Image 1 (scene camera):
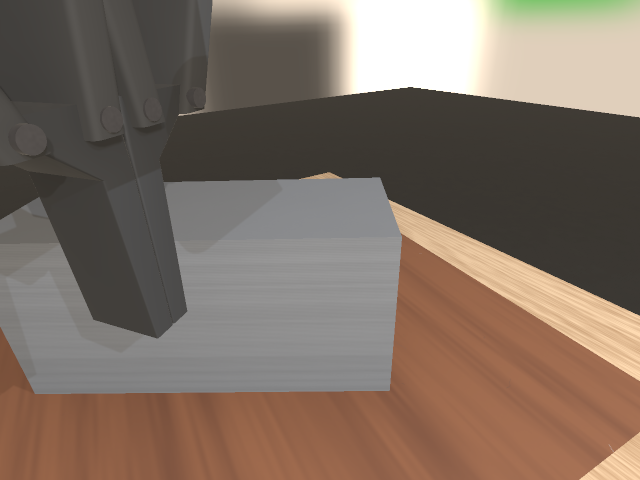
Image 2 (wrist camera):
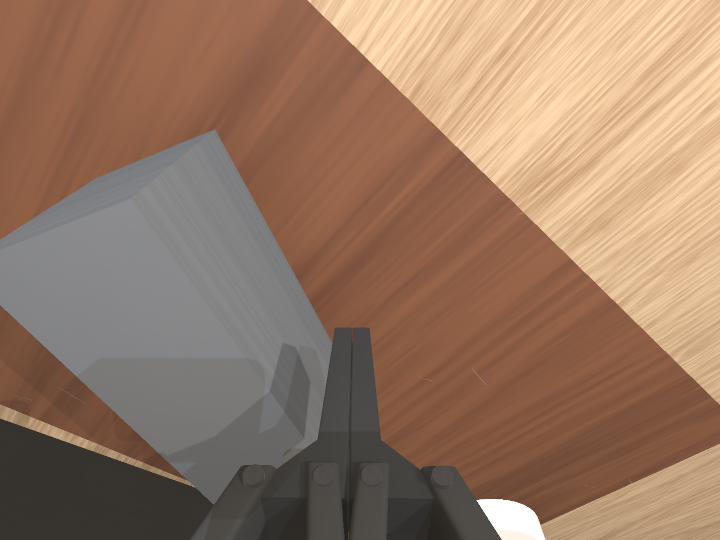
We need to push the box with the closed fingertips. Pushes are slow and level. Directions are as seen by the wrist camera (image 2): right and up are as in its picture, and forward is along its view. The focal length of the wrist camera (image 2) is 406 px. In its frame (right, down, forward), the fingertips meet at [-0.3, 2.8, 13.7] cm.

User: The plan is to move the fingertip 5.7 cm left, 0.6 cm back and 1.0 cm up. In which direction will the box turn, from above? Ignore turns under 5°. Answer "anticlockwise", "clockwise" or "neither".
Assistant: anticlockwise

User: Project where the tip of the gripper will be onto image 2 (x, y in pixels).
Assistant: [174, 324]

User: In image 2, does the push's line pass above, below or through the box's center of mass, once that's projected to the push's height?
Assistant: Above it
